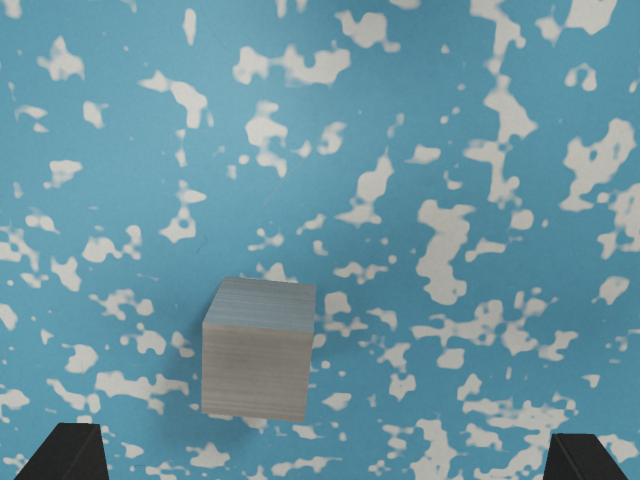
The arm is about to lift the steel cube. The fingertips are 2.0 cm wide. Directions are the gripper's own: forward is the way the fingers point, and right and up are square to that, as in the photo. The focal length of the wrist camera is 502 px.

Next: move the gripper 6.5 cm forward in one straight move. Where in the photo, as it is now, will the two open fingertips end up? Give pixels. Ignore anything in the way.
(192, 308) and (461, 312)

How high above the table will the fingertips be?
-0.5 cm

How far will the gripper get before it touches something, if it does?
About 6.0 cm
